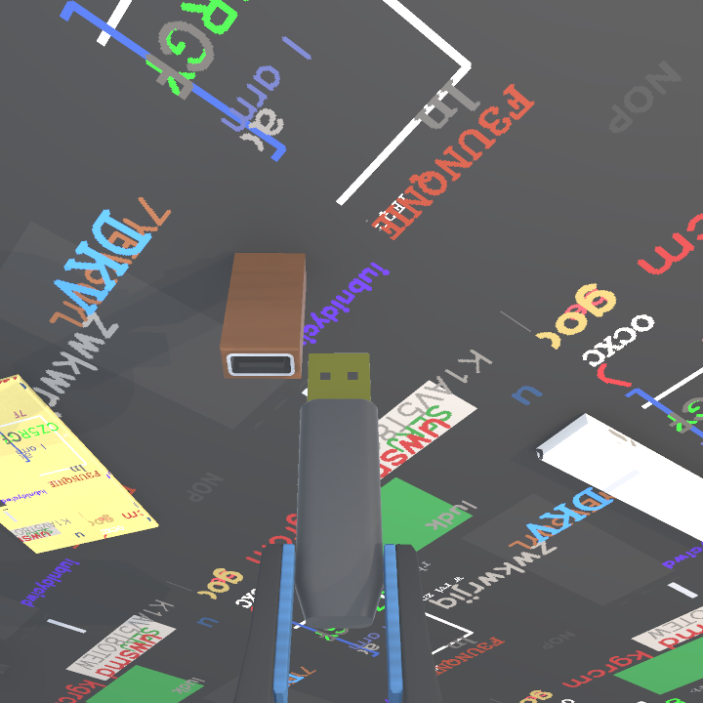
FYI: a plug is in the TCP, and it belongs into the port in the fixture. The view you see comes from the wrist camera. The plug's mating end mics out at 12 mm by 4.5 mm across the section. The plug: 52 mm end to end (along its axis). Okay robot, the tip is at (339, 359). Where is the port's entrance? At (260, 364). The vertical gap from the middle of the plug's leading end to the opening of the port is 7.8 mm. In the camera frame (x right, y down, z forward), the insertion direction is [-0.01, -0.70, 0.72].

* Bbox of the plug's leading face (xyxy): [308, 352, 369, 365]
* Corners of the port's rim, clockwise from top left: (230, 356), (290, 356), (291, 373), (232, 373)
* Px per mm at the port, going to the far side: 3.3
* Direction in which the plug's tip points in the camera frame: [-0.01, -0.80, 0.60]
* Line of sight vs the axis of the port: 46 degrees
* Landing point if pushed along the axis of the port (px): (339, 332)
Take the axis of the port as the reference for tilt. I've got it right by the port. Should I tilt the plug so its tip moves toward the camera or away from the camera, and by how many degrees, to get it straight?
Tip away from the camera, 9°
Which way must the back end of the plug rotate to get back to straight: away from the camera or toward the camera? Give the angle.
Toward the camera, 9°
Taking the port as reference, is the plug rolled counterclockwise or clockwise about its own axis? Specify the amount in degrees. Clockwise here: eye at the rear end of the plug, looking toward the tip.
0 degrees
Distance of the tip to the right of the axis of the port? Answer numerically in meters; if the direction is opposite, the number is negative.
0.0160
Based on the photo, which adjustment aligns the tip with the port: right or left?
Left
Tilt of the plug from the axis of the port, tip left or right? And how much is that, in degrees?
Left, 1 degree
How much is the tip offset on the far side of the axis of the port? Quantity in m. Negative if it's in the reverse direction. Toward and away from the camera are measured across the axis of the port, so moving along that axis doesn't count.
-0.0108
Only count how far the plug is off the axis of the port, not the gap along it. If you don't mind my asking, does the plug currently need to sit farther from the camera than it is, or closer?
farther
